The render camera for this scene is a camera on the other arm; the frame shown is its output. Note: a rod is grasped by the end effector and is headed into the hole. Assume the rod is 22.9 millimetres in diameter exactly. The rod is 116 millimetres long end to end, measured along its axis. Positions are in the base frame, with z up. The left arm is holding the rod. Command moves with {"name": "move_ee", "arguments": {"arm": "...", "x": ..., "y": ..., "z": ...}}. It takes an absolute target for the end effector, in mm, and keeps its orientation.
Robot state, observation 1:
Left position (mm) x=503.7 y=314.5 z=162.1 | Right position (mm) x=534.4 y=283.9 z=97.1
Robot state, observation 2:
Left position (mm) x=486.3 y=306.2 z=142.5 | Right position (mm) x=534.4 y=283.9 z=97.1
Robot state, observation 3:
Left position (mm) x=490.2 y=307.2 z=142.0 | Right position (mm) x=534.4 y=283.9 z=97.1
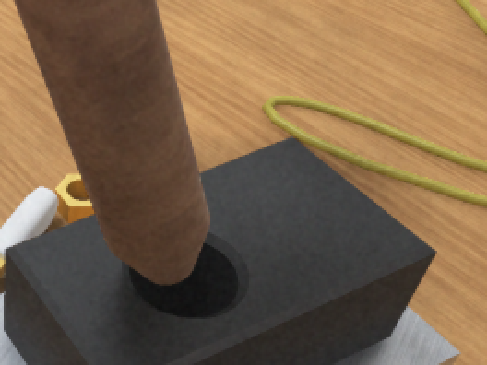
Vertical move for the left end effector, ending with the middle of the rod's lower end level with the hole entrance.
{"name": "move_ee", "arguments": {"arm": "left", "x": 490.2, "y": 307.2, "z": 136.8}}
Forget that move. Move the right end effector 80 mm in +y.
{"name": "move_ee", "arguments": {"arm": "right", "x": 534.4, "y": 363.9, "z": 97.1}}
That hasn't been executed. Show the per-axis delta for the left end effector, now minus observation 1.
x=-13.5 y=-7.3 z=-20.1
